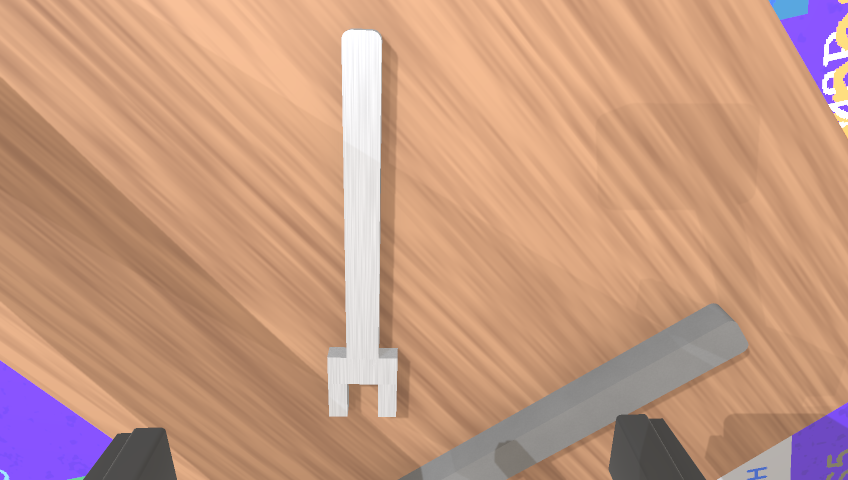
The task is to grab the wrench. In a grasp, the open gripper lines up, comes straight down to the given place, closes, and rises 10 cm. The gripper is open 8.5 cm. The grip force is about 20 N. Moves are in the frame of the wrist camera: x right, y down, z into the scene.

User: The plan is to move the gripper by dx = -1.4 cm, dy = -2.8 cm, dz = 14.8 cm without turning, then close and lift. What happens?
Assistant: It's held firmly, and lifts cleanly.
